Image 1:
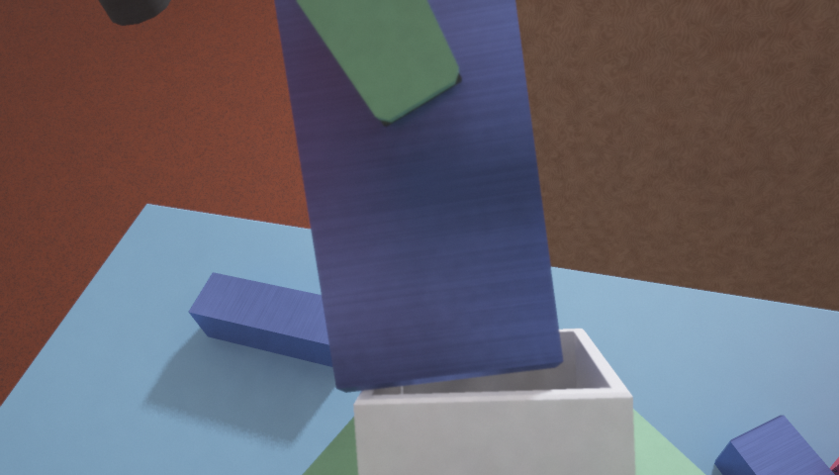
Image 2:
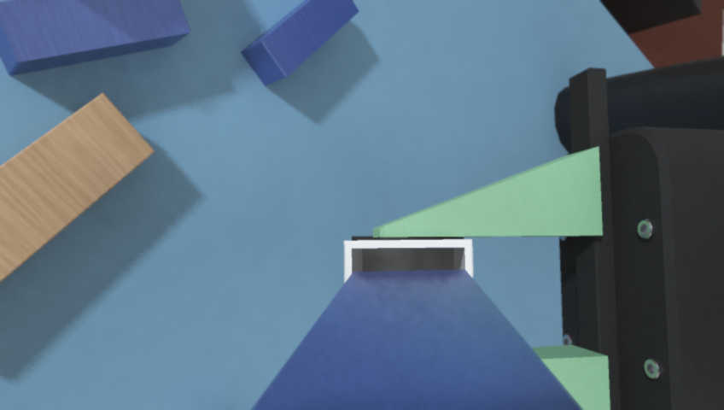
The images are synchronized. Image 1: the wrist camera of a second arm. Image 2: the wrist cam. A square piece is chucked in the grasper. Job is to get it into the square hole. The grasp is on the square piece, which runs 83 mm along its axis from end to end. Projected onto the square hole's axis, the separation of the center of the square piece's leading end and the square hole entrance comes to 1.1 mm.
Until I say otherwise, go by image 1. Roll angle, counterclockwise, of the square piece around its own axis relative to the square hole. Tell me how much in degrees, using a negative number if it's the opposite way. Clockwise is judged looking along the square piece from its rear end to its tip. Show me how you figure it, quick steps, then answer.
Across its tip, its midline runs from [363, 363] to [542, 341]
Matched to the square hole, that would run from [364, 362] to [542, 341]
So it's rolled about 1° counterclockwise
Answer: 1

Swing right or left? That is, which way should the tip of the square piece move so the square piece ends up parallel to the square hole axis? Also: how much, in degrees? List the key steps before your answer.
Tip at [452, 352]
30 mm back along its center line: [418, 122]
If it were straight, that would be at [438, 119]
The difference has a component of 19.7 px left
At about 7.88 px/mm, that's 19.7 / 7.88 = 2.5 mm
Its rear end leans asin(2.5 / 30) = 5° that way, so its tip points right
Answer: 5° left
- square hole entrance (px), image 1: [487, 358]
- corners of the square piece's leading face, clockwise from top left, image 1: [377, 340], [533, 321], [555, 367], [346, 392]
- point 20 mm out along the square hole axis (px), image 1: [479, 205]
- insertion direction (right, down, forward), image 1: [0.06, 1.00, 0.08]
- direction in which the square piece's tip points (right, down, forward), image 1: [0.15, 0.99, 0.07]
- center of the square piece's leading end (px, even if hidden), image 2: [410, 325]
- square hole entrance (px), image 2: [408, 304]
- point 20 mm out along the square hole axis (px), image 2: [408, 316]
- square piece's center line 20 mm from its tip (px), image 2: [411, 351]
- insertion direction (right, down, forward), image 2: [0.09, 0.07, 0.99]
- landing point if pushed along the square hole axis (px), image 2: [410, 325]
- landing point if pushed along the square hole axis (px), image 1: [452, 360]

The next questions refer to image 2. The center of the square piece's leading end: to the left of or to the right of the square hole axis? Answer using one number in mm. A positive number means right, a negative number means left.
0.4
